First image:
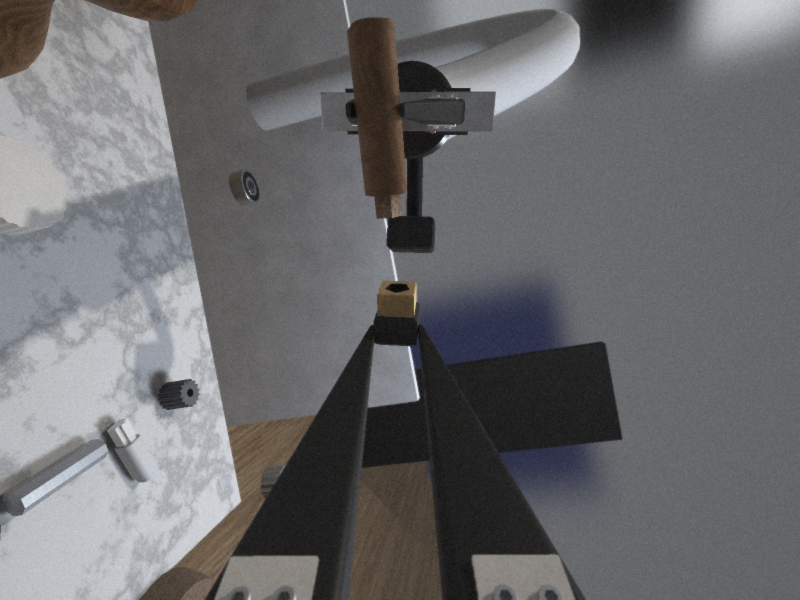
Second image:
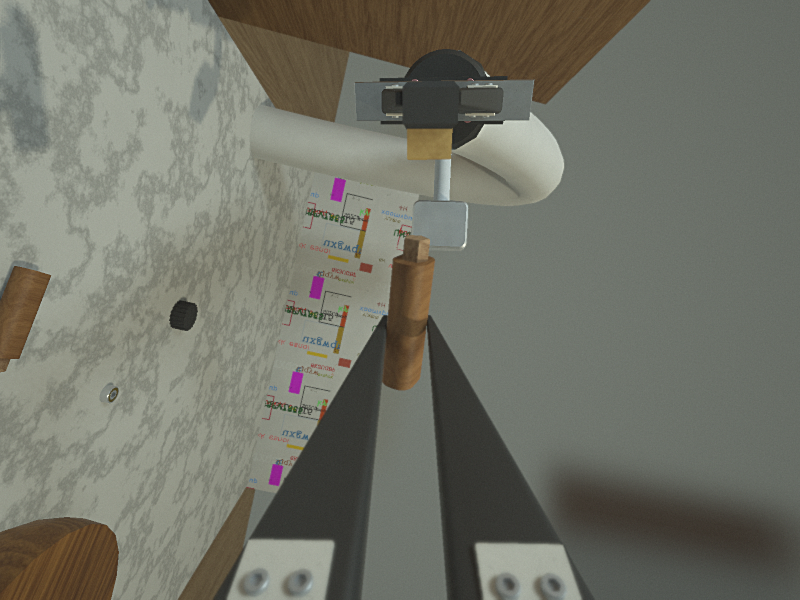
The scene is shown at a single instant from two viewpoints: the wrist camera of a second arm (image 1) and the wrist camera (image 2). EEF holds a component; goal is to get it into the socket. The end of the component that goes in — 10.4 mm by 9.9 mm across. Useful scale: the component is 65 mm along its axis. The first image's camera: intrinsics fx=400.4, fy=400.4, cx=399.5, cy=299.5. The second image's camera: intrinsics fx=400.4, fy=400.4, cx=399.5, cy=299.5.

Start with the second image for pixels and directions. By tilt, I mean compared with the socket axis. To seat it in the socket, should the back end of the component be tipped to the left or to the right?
right
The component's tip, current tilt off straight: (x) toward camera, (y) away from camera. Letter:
y
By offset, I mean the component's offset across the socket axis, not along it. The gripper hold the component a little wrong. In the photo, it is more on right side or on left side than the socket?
Left side
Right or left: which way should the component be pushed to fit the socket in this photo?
It should be pushed to the right.
